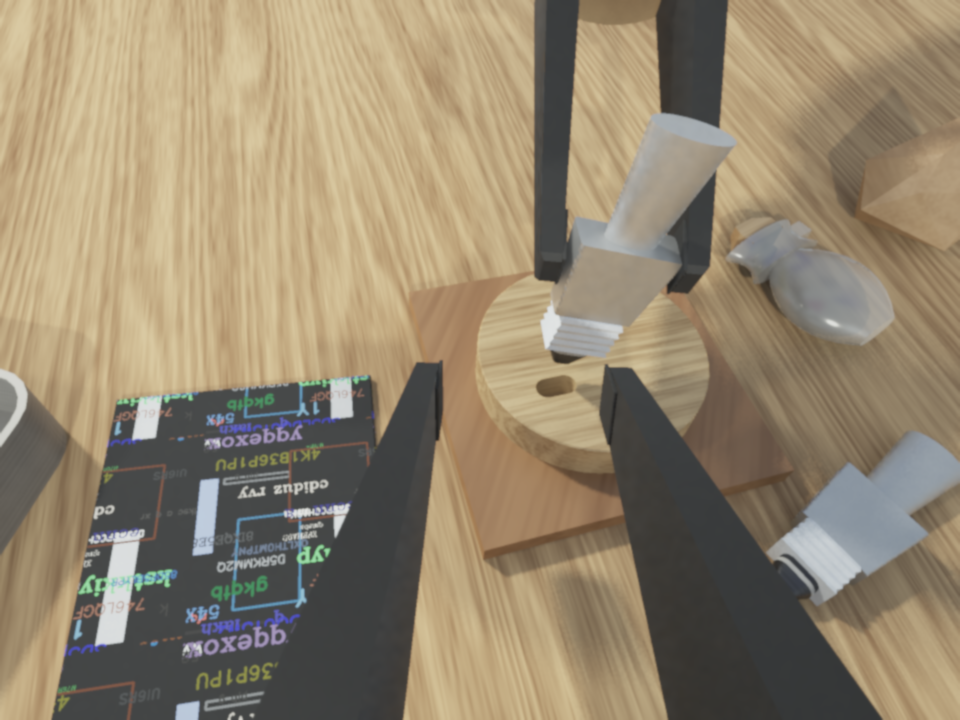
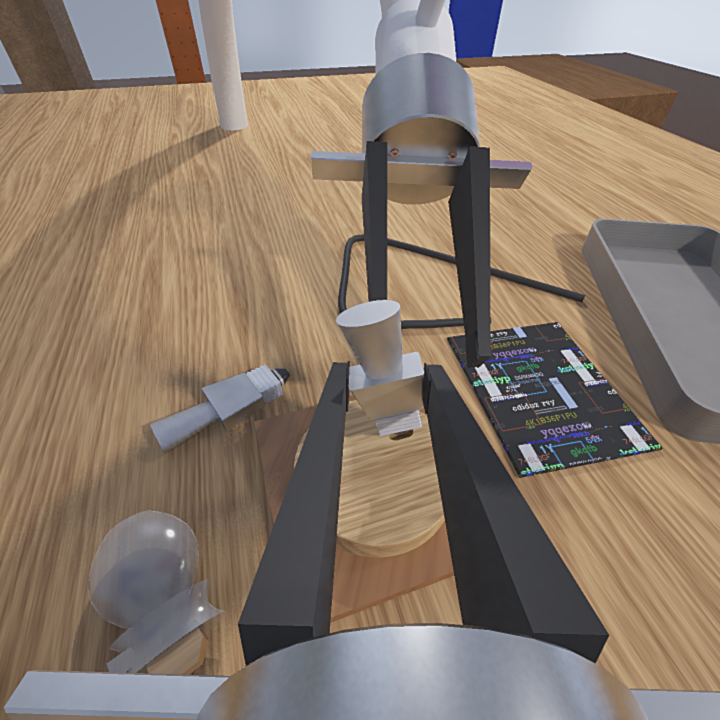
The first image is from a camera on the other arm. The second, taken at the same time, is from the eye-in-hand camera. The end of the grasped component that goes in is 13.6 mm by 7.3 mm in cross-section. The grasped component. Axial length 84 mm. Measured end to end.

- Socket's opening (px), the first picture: (556, 386)
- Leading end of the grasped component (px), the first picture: (561, 359)
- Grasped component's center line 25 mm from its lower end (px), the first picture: (592, 306)
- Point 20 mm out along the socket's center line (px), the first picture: (565, 349)
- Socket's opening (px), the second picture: (400, 432)
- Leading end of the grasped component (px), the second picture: (401, 431)
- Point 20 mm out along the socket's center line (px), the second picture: (403, 409)
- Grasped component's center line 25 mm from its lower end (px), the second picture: (393, 404)
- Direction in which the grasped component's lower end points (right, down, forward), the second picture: [0.22, 0.62, 0.76]
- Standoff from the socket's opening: 8 mm
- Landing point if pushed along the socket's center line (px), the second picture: (400, 440)
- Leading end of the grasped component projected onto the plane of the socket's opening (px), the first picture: (557, 374)

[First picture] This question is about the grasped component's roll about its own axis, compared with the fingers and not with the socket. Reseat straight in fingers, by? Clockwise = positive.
+8°

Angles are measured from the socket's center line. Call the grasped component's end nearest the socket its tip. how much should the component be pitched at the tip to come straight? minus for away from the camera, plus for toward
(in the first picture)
-8°

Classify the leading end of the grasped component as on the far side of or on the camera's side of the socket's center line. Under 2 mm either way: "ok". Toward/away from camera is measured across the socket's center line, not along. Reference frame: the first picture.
Far side

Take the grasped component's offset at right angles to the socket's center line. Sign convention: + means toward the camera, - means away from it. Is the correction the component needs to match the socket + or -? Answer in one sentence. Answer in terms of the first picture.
The correction is +.

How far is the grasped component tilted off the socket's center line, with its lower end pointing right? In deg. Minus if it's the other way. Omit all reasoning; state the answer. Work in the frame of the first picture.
-12

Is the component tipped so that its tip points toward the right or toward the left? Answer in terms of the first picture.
Its tip points toward the left.

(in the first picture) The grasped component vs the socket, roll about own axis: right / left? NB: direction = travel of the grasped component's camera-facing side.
Left

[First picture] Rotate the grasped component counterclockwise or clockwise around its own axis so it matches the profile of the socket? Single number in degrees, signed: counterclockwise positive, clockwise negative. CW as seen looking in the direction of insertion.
13
